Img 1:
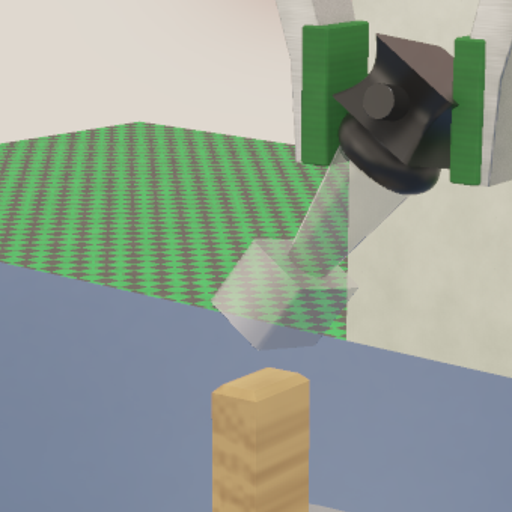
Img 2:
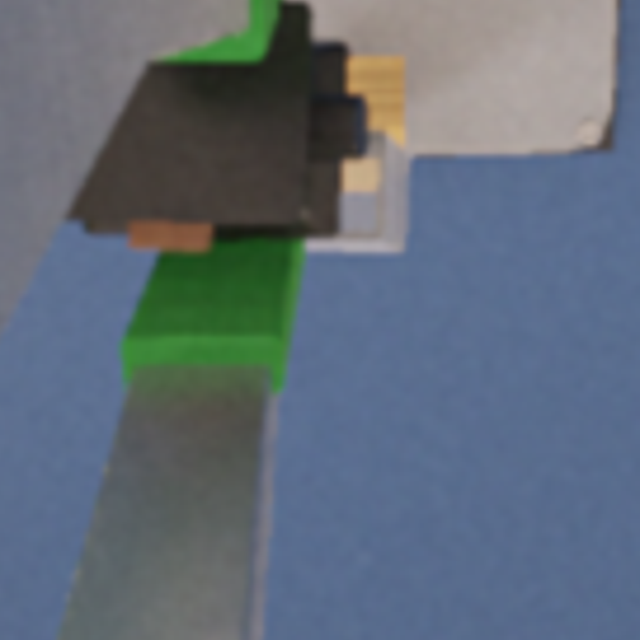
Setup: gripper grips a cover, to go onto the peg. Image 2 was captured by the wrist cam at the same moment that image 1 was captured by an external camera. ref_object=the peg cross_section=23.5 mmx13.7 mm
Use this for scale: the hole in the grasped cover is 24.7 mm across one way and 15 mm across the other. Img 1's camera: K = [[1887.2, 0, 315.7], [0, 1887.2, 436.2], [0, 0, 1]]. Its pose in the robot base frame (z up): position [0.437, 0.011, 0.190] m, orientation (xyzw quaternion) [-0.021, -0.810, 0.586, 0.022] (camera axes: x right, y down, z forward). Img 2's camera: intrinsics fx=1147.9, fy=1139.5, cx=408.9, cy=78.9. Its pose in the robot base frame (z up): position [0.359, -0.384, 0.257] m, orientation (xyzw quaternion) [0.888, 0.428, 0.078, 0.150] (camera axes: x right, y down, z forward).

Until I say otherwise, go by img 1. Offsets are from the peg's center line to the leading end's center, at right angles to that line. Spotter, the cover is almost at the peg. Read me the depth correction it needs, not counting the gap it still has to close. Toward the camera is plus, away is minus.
+2 mm

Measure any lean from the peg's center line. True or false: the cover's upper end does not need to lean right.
true

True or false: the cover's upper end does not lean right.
false

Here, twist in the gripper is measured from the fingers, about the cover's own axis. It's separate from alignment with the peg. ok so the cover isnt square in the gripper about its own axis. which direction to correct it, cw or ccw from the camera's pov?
cw

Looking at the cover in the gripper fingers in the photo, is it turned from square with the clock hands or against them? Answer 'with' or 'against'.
against

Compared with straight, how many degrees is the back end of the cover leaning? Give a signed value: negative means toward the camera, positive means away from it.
-12°

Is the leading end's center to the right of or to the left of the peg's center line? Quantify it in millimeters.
0 mm
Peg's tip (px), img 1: (261, 378)
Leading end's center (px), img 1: (263, 324)
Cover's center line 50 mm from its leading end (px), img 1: (376, 168)
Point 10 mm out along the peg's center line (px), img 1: (261, 340)
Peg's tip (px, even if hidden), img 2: (344, 164)
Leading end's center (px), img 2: (330, 199)
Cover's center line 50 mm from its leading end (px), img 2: (241, 152)
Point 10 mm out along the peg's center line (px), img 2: (342, 185)
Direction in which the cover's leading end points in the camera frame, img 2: [0.18, 0.23, 0.96]
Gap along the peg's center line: 14 mm
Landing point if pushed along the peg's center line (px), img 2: (334, 168)
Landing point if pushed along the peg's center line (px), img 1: (263, 376)

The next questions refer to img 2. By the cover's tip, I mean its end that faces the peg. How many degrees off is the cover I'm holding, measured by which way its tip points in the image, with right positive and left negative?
15°

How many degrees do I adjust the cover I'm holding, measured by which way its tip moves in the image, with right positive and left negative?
-15°
